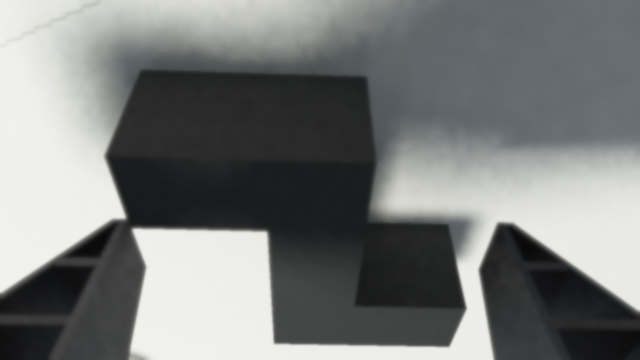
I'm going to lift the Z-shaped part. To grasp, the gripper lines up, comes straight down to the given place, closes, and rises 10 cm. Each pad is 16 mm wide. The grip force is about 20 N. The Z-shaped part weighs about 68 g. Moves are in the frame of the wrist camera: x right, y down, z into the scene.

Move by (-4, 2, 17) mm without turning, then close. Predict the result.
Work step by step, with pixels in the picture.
Open fingertips: (144, 242) and (447, 245)
Their height above the table: 20 mm
Way in: clear.
The fingers overlap it by 7 mm from their tips.
Width at the pads: 20 mm
Once gripped, the pads press on it head-on.
Weight: about 68 g
Center of mass: (314, 226), 1 mm horizontally from the middle of where it's gripped
The pads can hold that.
Answer: It's held firmly, and lifts cleanly.

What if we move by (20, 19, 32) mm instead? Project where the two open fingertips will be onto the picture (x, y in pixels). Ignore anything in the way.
(251, 299) and (521, 301)

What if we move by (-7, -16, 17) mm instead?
(131, 167) and (433, 171)

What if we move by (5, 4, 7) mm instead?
(169, 258) and (498, 261)
